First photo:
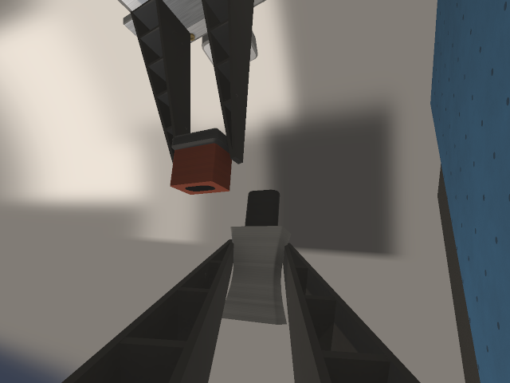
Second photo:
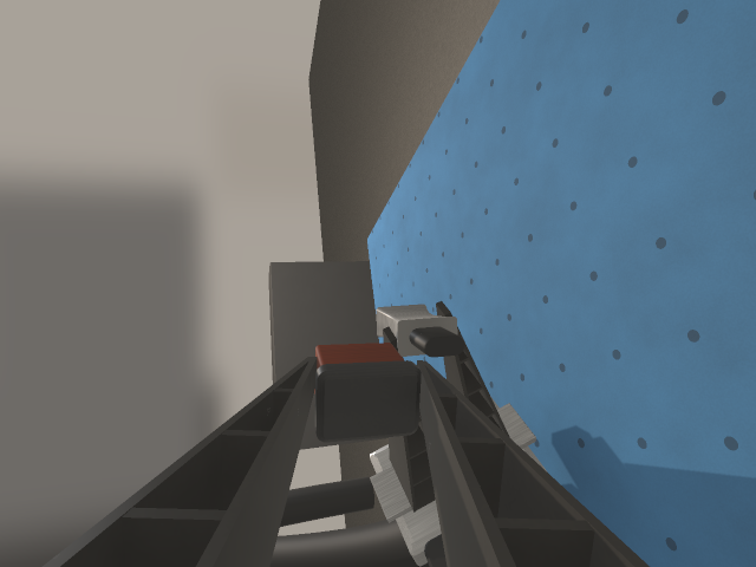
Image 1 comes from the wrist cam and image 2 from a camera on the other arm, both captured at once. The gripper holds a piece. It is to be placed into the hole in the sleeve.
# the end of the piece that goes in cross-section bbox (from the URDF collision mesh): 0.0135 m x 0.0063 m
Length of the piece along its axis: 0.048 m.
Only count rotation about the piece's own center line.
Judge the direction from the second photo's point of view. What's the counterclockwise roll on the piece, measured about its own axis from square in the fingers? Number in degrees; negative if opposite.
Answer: -21.9
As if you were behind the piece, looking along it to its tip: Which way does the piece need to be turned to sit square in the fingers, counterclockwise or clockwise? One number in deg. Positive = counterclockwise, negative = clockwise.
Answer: -21.9
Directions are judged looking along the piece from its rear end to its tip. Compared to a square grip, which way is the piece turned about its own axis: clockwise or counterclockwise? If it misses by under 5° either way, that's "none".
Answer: counterclockwise
